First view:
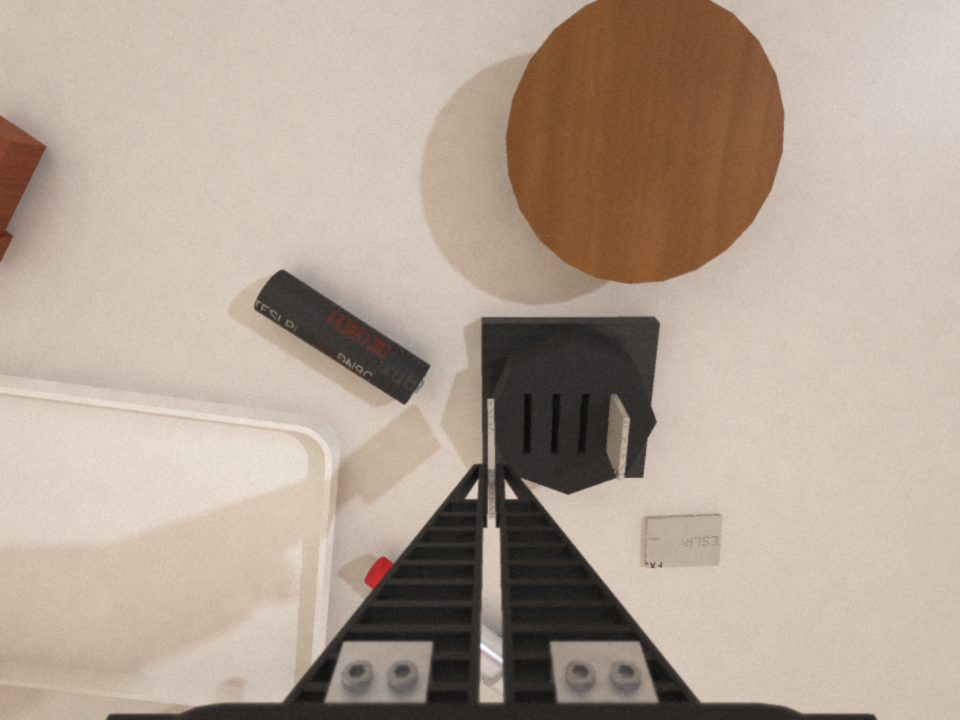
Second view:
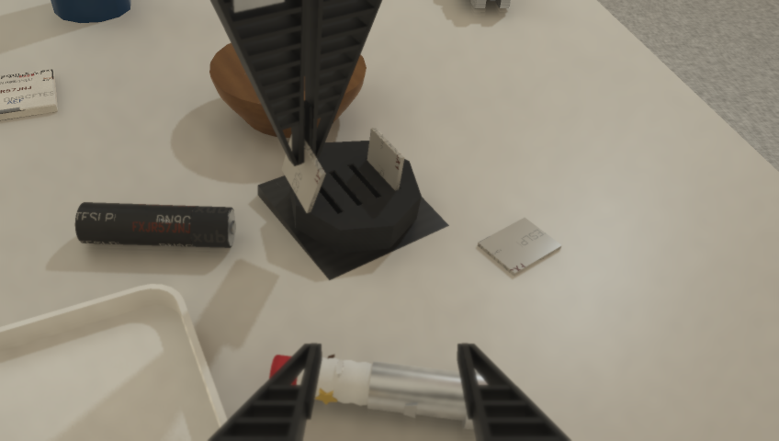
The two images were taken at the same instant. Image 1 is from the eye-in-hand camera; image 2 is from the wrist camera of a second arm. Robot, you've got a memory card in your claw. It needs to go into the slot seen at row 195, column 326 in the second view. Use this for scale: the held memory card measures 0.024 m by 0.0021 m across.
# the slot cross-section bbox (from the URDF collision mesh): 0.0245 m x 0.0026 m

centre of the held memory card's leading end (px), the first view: [490, 423]
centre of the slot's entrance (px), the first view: [527, 424]
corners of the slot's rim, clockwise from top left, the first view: [524, 394], [531, 394], [530, 453], [523, 453]
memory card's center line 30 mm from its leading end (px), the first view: [491, 489]
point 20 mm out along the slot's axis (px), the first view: [531, 451]
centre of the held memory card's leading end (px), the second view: [295, 190]
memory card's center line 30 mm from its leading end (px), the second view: [308, 153]
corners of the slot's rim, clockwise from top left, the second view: [310, 179], [314, 177], [342, 211], [337, 213]
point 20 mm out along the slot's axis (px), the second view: [328, 162]
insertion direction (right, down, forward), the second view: [-0.12, 0.68, 0.72]
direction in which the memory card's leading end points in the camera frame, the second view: [-0.29, 0.46, 0.84]
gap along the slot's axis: 6.0 mm
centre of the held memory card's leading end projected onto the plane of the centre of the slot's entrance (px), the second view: [295, 200]
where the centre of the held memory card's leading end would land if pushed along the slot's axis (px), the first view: [490, 416]
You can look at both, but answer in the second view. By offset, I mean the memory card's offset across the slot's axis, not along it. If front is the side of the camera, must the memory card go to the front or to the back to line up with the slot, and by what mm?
To the back, 4.1 mm.
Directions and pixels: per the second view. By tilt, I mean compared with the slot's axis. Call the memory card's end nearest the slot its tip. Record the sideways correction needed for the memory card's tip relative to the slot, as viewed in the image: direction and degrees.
Right, 9°
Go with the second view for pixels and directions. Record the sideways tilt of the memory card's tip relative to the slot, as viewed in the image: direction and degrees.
Left, 9°
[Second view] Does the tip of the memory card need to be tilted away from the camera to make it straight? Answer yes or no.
no
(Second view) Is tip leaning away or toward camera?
away
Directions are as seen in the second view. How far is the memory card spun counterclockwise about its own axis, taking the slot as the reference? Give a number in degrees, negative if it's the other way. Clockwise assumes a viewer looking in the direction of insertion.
0
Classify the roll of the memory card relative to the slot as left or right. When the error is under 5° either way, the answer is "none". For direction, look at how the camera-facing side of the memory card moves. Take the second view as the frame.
none
